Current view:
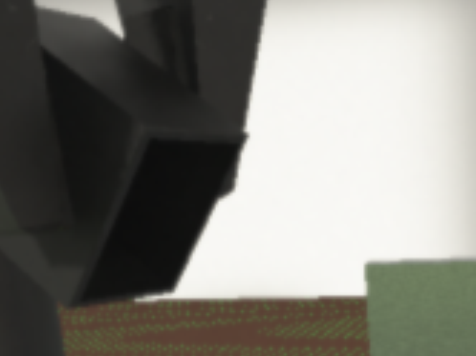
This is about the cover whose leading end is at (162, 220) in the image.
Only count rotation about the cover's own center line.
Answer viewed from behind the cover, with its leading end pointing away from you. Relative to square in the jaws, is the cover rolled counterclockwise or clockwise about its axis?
Counterclockwise
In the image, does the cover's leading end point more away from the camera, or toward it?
Toward
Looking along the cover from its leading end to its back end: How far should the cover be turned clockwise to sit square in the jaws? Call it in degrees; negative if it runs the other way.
-7.0
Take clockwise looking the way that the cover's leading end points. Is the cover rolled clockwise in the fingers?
No
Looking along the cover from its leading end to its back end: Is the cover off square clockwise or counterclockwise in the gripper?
Clockwise
